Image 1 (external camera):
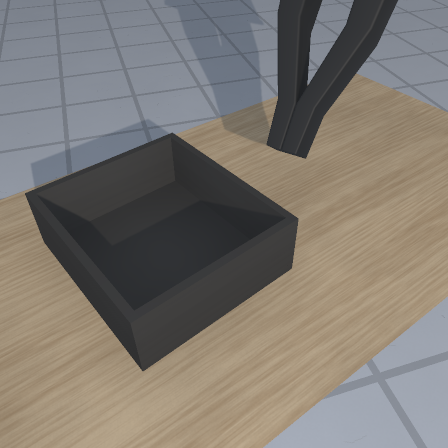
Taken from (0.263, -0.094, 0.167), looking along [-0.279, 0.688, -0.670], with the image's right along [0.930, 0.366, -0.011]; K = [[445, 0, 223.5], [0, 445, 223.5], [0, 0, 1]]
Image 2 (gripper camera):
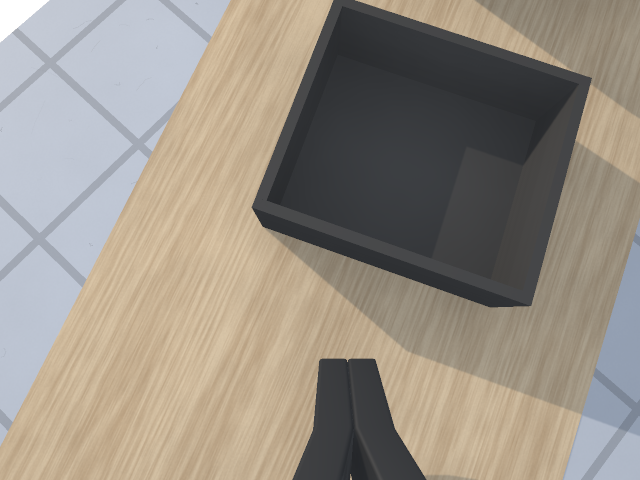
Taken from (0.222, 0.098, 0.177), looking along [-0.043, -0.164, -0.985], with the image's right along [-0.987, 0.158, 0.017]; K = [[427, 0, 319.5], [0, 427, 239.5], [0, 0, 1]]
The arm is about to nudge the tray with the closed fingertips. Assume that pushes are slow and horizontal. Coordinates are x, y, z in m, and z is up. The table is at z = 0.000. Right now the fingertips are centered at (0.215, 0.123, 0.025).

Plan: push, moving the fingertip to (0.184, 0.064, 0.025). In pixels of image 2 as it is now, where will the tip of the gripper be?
(400, 205)

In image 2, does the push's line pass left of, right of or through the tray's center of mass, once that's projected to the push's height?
Through it

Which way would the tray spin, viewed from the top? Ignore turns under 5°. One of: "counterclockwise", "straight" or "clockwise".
straight

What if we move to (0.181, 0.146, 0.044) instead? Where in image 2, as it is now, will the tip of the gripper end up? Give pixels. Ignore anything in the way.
(479, 457)
